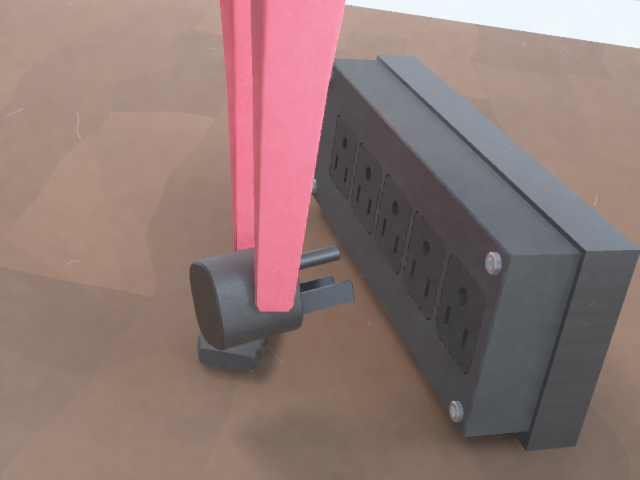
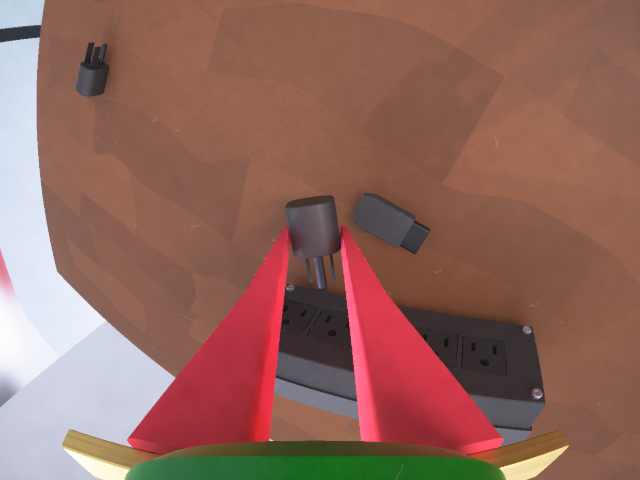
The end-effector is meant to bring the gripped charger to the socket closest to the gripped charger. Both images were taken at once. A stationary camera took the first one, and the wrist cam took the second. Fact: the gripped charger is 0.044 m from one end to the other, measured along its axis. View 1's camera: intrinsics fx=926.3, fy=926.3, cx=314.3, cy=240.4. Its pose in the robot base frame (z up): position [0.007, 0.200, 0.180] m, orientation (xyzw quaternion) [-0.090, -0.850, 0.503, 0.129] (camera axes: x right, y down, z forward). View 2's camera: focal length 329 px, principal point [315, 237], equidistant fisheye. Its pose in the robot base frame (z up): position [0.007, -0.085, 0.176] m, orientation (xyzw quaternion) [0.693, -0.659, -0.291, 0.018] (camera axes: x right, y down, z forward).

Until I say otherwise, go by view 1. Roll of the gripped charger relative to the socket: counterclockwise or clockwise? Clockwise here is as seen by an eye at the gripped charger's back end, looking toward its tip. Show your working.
Across its tip, its midline runs from [336, 245] to [344, 296]
Matched to the socket, that would run from [341, 248] to [339, 293]
So it's rolled about 22° counterclockwise
=> Counterclockwise

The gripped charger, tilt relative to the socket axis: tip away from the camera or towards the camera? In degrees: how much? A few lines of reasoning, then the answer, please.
If it were straight, the gripped charger would be seen about 71° from end-on
It's seen about 66° from end-on
Its back end leans 71 - 66 = 5° towards the camera, so its tip points away from the camera
=> Away, 5°

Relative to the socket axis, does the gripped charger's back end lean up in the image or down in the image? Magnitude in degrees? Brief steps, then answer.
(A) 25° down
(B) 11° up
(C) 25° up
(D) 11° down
Tip at [340, 271]
30 mm back along its center line: [250, 294]
If it were straight, that would be at [245, 274]
The difference has a component of 20.1 px down in the image
At about 3.38 px/mm, that's 20.1 / 3.38 = 5.9 mm
Its back end leans asin(5.9 / 30) = 11° that way, so its tip points up in the image
=> D

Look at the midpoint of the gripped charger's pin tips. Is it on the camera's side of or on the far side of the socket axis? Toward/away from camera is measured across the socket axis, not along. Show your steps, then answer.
View 1: tip at [340, 271], socket at [422, 264]
View 2: tip at [322, 283], socket at [335, 326]
Let g be the gap along the axis, d the offset away from view 1's camera, and s the offset downward in view 1
s ≈ 1.1 mm
In view 1 it looks 25.2 mm out along the axis: 0.91 g + 0.41 d = 25.2
In view 2 it looks -7.0 mm across the axis (right is positive): 0.98 d - 0.2 s = -7.0
Solving: g = 30.8 mm, d = -6.9 mm
=> Camera's side
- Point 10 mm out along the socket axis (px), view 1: [394, 265]
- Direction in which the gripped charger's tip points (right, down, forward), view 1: [0.89, -0.21, 0.39]
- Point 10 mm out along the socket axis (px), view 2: [335, 313]
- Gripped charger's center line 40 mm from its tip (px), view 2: [311, 209]
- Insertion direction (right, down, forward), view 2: [0.03, 0.90, 0.43]
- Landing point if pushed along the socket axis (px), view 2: [323, 326]
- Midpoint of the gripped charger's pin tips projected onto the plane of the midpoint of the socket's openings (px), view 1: [431, 268]

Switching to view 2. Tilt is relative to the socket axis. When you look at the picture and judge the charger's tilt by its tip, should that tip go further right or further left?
The tip should go further left.

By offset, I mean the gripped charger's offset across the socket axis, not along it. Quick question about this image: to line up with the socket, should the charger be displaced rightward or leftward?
It should be displaced rightward.

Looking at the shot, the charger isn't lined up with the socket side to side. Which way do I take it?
Right
